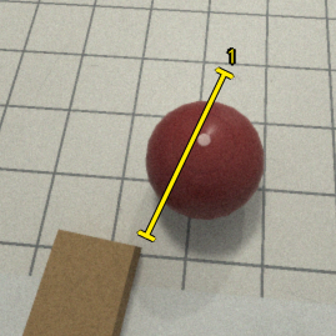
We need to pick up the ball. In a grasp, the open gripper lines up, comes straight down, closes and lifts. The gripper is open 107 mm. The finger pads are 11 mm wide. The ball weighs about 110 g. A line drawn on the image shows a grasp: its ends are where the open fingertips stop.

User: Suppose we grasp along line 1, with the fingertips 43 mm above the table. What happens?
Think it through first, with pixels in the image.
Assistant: Open fingertips: (146, 235) and (224, 73)
Way in: clear.
The fingers overlap it by 26 mm from their tips.
Width at the pads: 65 mm
Once gripped, the pads press on it about 15° from head-on.
Weight: about 110 g
Center of mass: (204, 159), 10 mm horizontally from the middle of where it's gripped
The pads can hold that.
Answer: It's held firmly, and lifts cleanly.
